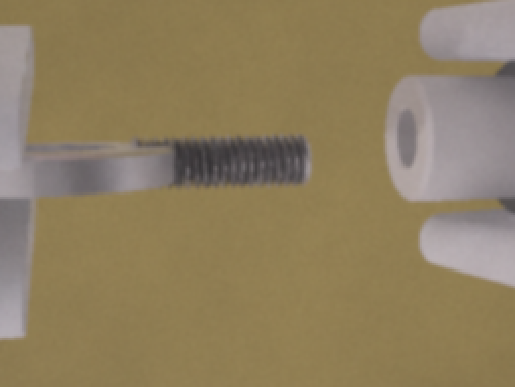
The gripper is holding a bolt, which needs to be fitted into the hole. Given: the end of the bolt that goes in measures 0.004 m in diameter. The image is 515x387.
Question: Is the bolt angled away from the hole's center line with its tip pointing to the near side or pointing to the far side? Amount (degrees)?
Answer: Near side, 1°
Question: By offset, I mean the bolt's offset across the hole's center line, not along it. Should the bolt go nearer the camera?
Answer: No
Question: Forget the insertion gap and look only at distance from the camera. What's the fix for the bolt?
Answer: Move it away from the camera.
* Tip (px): (305, 160)
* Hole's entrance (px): (404, 138)
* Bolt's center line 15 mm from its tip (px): (91, 164)
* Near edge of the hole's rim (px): (415, 137)
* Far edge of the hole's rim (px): (394, 138)
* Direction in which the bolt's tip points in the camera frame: [0.96, 0.00, 0.27]
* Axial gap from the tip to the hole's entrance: 10 mm
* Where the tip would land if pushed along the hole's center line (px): (434, 157)
